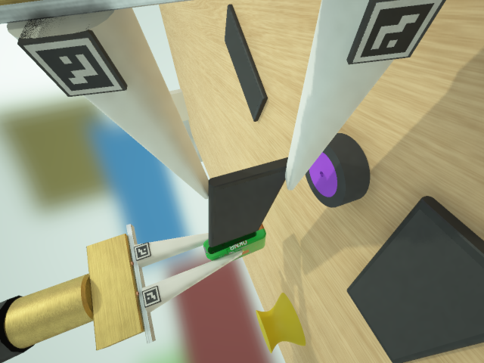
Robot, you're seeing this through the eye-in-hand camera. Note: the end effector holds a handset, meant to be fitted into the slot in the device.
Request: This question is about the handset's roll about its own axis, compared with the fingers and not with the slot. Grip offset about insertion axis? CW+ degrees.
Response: -17°

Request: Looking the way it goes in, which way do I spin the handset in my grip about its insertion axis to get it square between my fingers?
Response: Clockwise

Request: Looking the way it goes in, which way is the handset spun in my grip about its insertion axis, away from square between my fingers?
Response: Counterclockwise

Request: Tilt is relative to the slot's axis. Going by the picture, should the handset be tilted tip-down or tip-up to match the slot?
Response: tip-up

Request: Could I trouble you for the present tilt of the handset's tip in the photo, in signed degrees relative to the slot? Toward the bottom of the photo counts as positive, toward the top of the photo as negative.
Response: +5°

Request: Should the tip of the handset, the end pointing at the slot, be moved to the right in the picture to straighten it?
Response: Yes

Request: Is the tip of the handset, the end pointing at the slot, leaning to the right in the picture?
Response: No

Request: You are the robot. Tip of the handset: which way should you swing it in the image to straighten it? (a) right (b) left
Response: a

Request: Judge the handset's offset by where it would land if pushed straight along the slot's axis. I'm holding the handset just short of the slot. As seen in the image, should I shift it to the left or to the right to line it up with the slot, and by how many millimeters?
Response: To the left, 4.3 mm

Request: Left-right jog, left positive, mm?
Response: 4.3 mm
